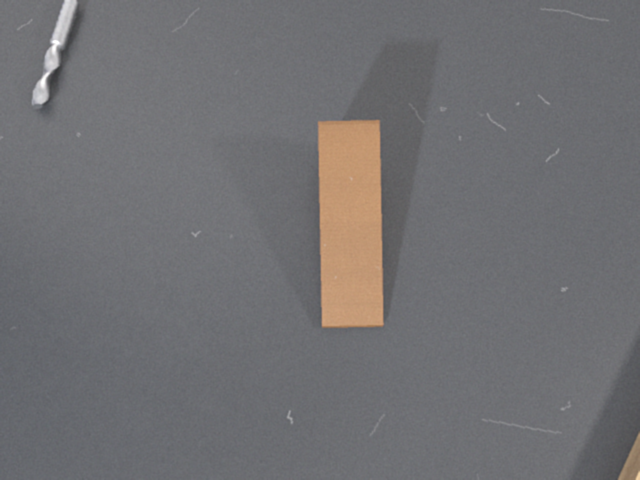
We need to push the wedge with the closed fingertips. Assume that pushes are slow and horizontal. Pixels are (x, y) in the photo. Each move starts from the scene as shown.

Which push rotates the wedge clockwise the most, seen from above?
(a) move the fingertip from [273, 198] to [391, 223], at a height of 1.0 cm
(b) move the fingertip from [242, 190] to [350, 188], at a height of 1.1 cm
(b)
